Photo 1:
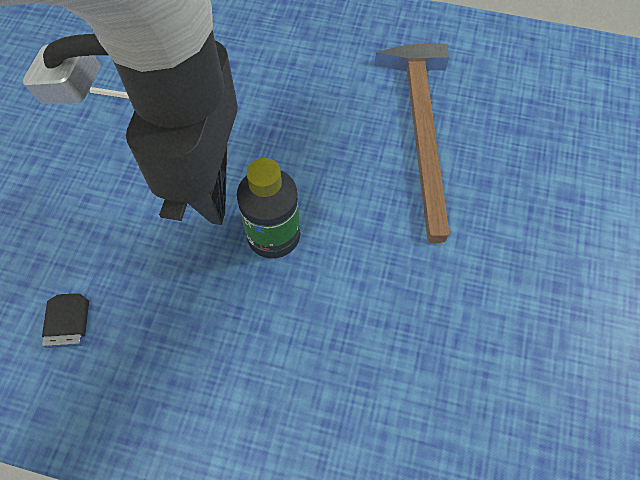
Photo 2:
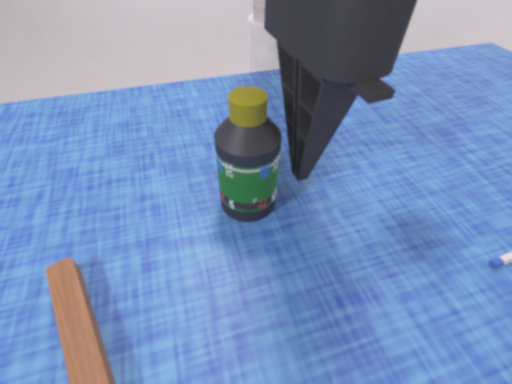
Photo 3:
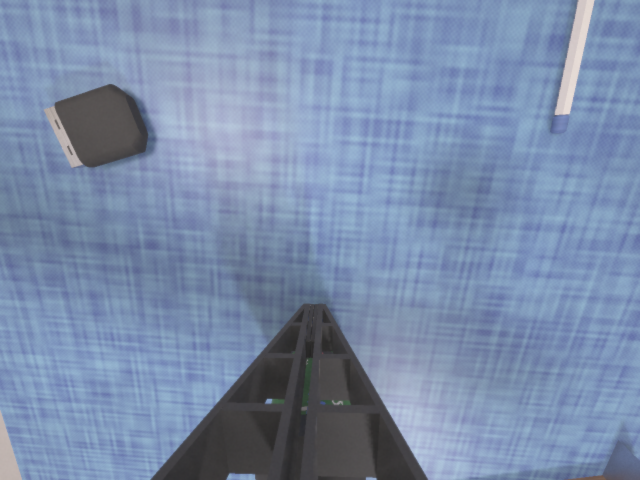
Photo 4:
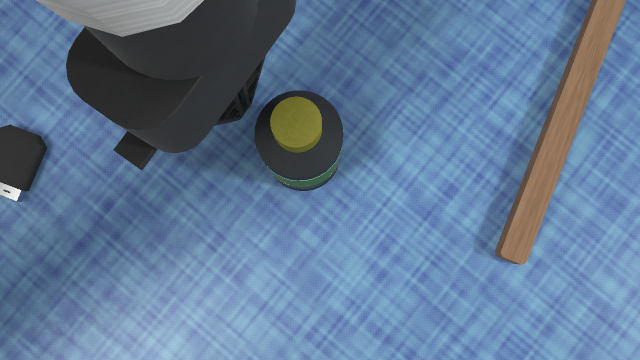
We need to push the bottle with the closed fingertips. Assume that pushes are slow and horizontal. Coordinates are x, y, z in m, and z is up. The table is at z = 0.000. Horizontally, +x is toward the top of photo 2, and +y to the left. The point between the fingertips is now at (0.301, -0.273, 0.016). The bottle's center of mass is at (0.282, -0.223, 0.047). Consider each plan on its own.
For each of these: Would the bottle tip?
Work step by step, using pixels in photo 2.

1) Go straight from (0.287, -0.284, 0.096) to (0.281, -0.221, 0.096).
Center of mass: (248, 164)
Path: (329, 111) to (244, 114)
The push is 0.096 m up, and the edge of the base is 0.026 m past the center of mass.
Tipping takes table friction over about 0.3, and most tables have more.
Answer: Yes.

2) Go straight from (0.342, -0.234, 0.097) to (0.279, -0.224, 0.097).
Center of mass: (248, 164)
Path: (261, 75) to (249, 115)
The push is 0.097 m up, and the edge of the base is 0.026 m past the center of mass.
Tipping takes table friction over about 0.3, and most tables have more.
Answer: Yes.
